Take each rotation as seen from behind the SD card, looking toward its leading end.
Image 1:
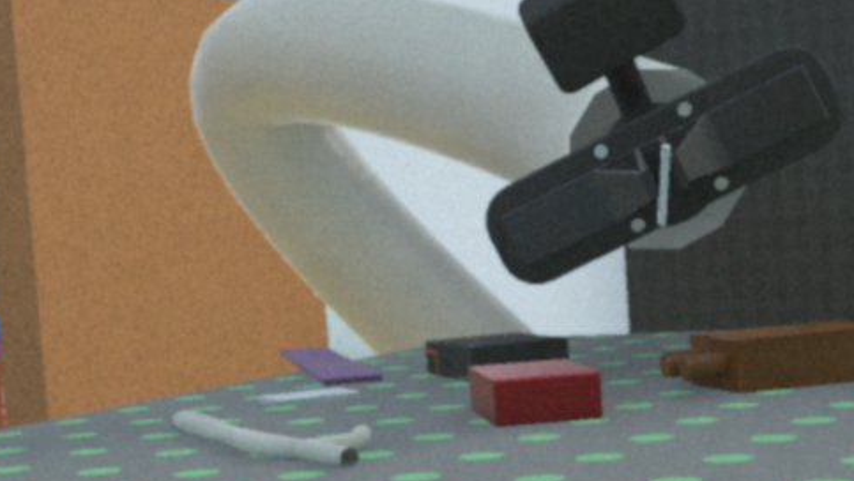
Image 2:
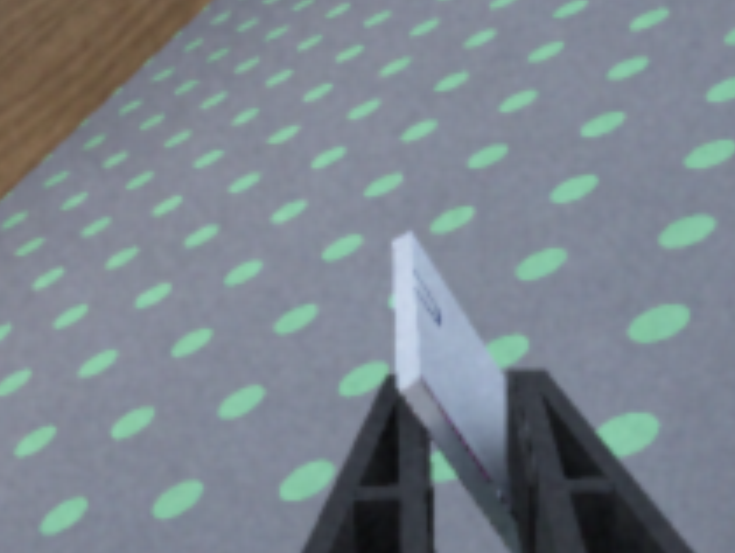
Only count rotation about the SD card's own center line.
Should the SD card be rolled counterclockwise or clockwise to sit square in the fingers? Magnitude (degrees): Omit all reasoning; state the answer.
clockwise, 29°
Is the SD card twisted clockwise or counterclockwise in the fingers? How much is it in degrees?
counterclockwise, 29°
